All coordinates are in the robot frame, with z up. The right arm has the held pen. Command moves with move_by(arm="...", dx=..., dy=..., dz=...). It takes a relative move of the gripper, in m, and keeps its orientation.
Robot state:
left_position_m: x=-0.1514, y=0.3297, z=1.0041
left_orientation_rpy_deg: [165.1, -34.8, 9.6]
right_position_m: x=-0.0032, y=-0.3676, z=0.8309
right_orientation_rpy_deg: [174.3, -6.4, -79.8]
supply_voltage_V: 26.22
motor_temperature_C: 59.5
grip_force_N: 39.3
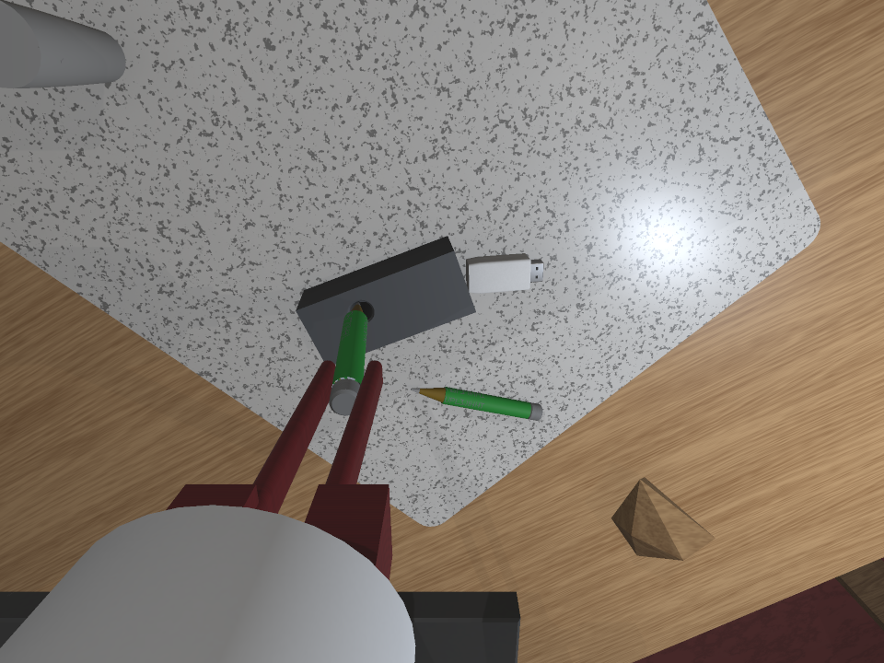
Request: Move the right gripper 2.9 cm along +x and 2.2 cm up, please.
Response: move_by(arm="right", dx=0.0290, dy=0.0000, dz=0.0220)
